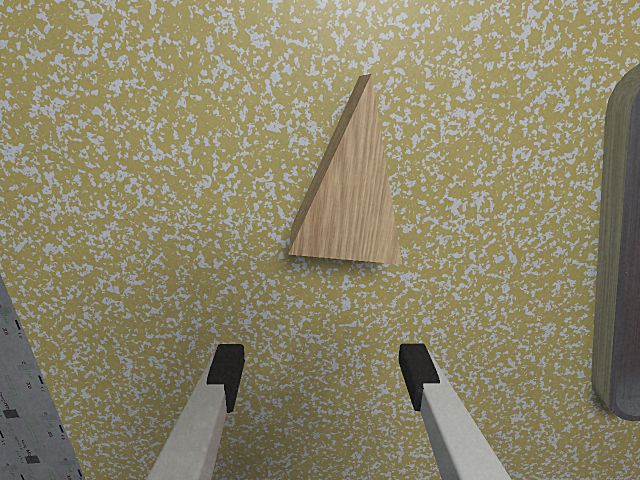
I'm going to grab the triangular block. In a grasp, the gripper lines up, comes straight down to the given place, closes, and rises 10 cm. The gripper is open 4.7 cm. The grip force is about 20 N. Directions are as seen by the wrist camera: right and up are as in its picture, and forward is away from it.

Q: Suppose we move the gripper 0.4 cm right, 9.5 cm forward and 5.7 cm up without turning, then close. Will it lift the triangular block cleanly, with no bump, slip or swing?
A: No.
